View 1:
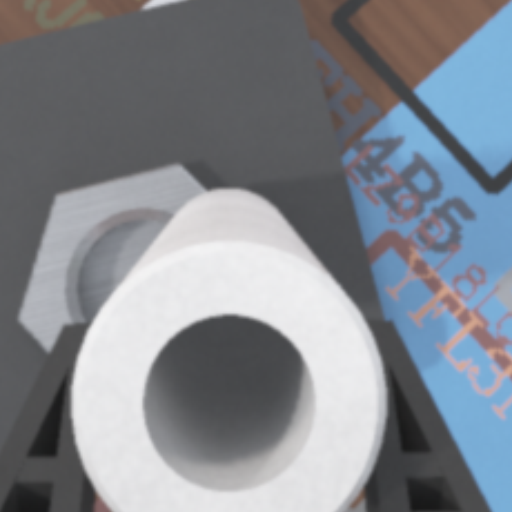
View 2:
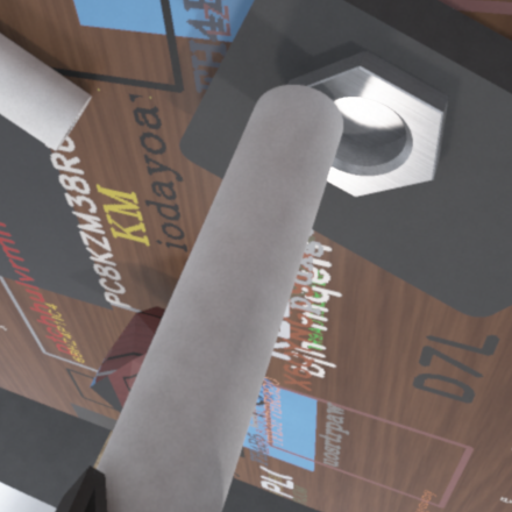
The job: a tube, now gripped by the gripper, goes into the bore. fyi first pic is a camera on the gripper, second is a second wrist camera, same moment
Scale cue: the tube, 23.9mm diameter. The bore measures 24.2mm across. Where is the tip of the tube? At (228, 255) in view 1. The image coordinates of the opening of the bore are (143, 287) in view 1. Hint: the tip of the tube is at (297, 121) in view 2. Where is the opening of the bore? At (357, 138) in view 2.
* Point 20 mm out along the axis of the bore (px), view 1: (138, 290)
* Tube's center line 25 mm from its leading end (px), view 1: (228, 268)
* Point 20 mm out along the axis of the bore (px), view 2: (336, 192)
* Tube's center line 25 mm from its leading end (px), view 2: (272, 186)
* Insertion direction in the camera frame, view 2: [0.43, -0.77, 0.48]
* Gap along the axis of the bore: 4 mm
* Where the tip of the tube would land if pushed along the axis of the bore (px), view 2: (301, 112)
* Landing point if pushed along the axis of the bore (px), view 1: (227, 255)

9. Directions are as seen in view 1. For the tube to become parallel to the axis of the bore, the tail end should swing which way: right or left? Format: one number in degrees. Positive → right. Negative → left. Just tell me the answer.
+1

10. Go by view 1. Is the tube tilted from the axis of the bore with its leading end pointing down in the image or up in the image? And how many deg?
4° up

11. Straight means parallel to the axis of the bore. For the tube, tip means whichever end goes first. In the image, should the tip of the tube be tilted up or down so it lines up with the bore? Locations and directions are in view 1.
down

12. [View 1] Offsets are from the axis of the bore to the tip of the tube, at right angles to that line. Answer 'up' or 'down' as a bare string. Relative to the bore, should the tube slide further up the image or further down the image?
down

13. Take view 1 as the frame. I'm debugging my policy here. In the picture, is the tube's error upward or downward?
Upward

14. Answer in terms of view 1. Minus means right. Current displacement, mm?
-15 mm

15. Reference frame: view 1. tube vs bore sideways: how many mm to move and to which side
15 mm, left

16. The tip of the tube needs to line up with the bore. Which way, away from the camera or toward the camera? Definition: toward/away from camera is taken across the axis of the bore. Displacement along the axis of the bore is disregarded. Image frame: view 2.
Away

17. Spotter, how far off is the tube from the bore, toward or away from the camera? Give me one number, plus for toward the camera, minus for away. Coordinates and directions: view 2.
+2 mm
